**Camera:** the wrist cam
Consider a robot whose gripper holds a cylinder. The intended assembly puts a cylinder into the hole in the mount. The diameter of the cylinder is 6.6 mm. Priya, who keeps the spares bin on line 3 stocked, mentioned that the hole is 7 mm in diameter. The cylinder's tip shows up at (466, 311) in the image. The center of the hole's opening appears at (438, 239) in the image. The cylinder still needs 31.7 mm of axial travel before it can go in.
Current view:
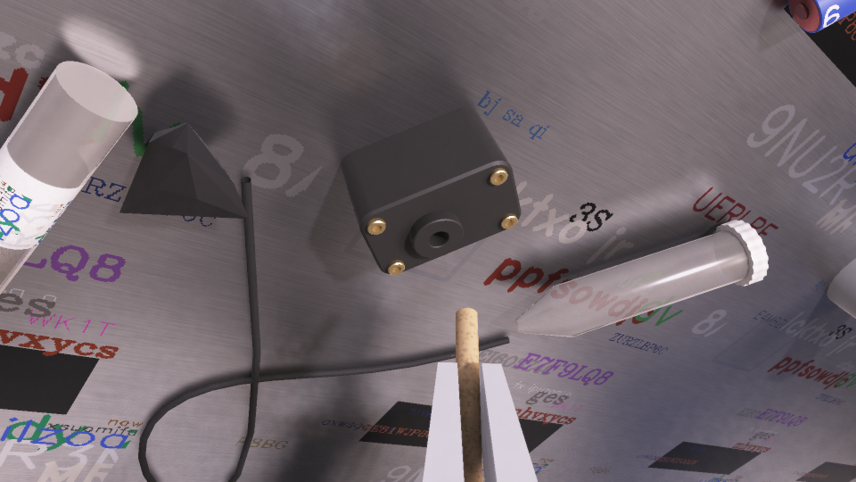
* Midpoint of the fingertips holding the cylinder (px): (467, 386)
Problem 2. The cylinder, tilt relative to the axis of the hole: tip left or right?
Right
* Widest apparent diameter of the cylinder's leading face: 15 px
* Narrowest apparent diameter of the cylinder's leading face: 8 px
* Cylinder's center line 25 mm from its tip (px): (467, 386)
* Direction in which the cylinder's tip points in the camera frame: [0.02, -0.76, 0.65]
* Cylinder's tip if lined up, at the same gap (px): (470, 311)
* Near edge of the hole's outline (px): (436, 233)
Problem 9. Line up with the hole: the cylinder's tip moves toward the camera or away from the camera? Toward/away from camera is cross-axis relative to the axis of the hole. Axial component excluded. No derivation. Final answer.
Away
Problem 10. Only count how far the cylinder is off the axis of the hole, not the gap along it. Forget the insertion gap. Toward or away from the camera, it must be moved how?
Away from the camera
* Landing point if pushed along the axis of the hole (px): (435, 239)
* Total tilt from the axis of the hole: 18°
